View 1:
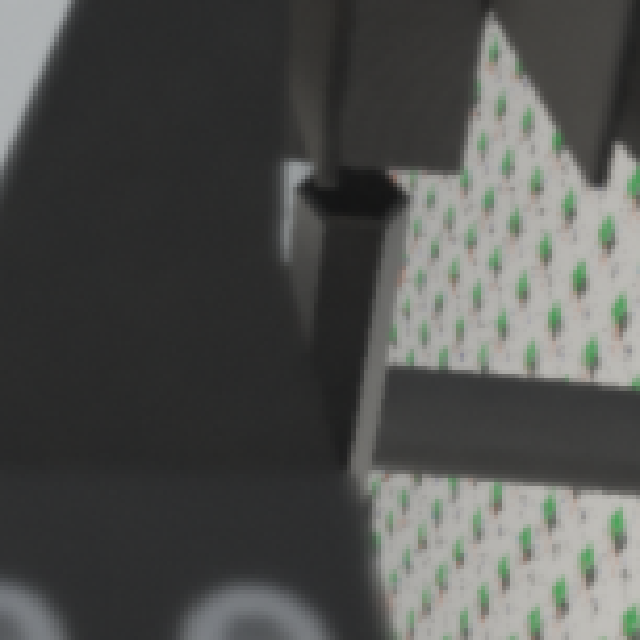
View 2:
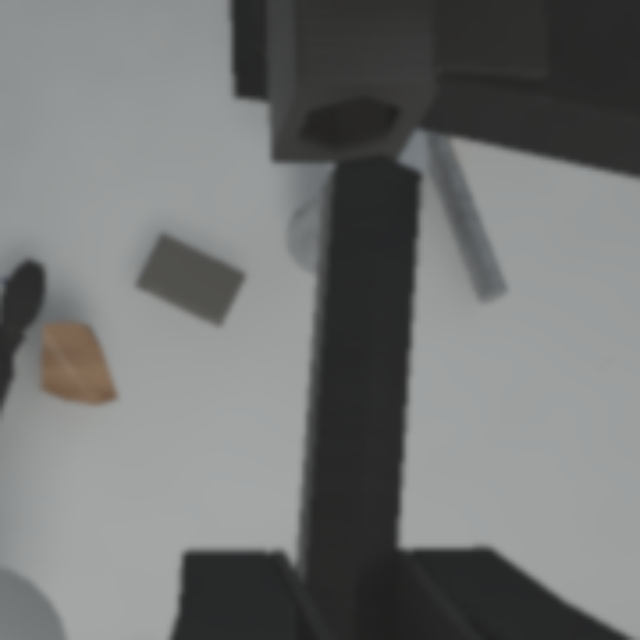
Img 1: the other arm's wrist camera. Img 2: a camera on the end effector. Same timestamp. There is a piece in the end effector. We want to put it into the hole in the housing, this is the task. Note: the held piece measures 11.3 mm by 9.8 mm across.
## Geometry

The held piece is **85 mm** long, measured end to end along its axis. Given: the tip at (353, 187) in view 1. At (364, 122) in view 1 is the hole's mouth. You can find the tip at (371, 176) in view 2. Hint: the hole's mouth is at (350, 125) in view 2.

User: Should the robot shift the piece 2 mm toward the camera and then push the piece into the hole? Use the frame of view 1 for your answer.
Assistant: Not yet. That move goes the wrong way. Swing the piece's rear end 6° toward the camera, pivoting on its tip. Shift the piece 2 mm away from the camera. Then slide it straight in.
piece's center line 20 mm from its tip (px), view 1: (334, 334)
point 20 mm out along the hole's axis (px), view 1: (345, 287)
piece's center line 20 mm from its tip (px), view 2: (360, 350)
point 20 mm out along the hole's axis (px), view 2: (356, 298)
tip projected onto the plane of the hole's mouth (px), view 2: (370, 123)
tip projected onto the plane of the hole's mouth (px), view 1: (359, 134)
